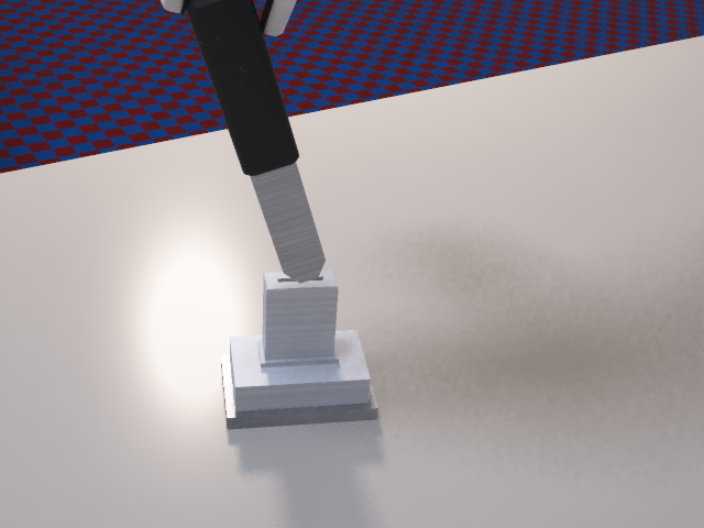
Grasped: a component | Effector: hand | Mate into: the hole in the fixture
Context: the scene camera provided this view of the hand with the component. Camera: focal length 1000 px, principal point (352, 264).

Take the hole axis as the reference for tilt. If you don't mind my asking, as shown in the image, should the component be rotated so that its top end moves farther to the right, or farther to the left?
Its top end should move 16° farther to the right.
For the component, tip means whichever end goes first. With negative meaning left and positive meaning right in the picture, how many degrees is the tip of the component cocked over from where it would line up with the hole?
16°
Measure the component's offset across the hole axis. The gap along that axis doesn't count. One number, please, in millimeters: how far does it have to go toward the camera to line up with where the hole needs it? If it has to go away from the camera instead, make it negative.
-4 mm
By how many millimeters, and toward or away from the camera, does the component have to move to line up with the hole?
4 mm away from the camera.
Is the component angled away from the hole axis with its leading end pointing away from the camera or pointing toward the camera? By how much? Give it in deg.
Away, 8°
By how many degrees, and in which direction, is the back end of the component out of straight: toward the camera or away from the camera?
8°, toward the camera
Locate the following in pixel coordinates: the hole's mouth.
(300, 279)
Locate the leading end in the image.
(309, 280)
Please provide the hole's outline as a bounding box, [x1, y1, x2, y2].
[277, 276, 324, 282]
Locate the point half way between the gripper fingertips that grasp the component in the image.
(221, 20)
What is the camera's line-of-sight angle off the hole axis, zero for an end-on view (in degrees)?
56°
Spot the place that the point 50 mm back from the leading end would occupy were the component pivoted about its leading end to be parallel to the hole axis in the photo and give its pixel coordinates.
(314, 170)
